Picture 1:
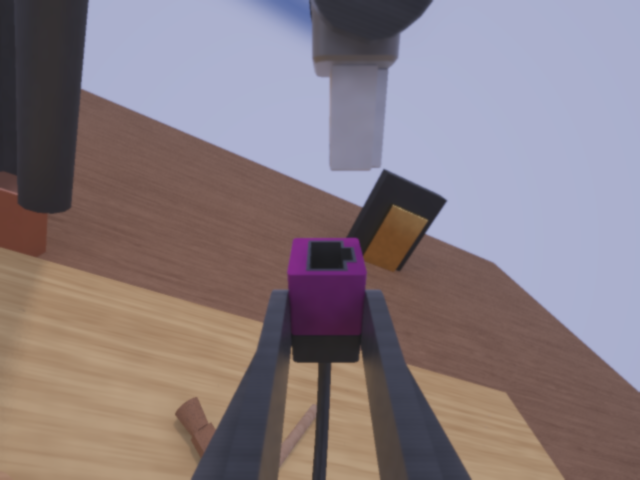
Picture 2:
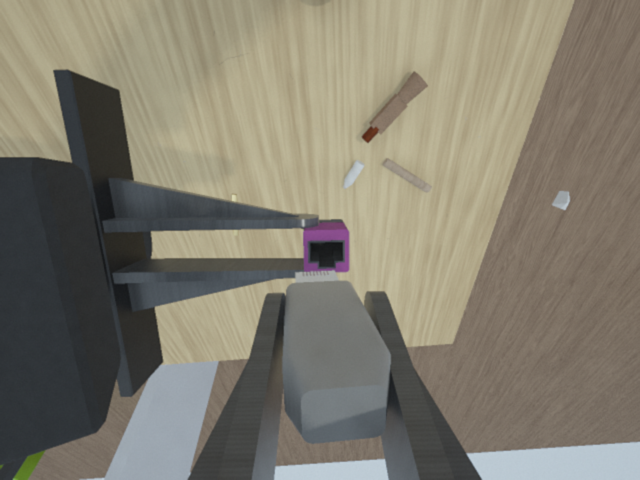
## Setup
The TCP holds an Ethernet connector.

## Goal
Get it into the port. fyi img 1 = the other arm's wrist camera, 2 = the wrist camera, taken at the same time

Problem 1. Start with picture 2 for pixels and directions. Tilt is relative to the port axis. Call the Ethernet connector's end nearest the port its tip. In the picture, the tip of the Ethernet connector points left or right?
left
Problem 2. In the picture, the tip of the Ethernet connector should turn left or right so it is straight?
right
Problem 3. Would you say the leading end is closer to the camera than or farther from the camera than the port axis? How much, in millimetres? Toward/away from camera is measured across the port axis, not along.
3 mm farther
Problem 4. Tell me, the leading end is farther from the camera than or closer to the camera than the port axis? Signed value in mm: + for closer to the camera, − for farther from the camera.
-3
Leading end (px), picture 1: [347, 166]
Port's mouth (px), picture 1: [326, 254]
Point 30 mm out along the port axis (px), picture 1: [327, 107]
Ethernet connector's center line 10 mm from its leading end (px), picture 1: [349, 104]
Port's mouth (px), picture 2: [326, 251]
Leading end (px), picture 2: [315, 281]
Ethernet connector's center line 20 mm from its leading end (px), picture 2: [322, 313]
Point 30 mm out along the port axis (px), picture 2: [330, 281]
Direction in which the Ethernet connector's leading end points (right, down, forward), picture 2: [-0.10, -0.22, 0.97]
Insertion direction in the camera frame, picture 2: [-0.01, -0.22, 0.98]
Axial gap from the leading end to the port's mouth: 21 mm
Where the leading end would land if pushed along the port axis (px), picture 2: [315, 261]
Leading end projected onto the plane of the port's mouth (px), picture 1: [343, 263]
